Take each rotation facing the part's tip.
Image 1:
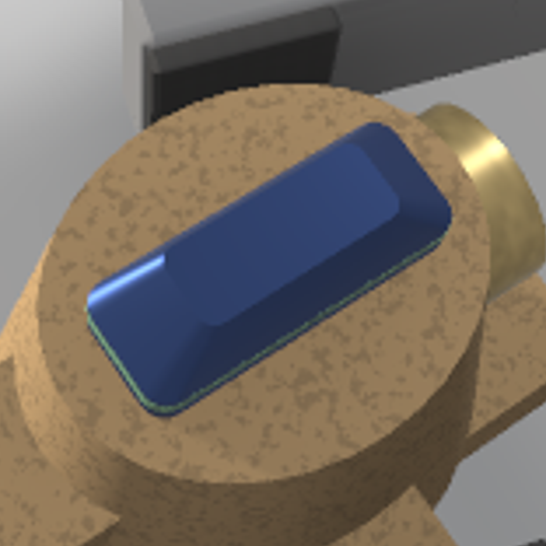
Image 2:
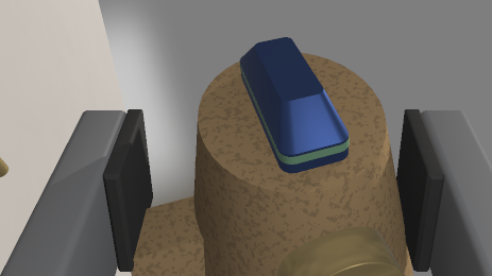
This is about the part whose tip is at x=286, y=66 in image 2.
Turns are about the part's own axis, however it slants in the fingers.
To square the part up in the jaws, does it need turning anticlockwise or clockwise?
Clockwise
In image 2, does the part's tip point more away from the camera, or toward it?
Toward
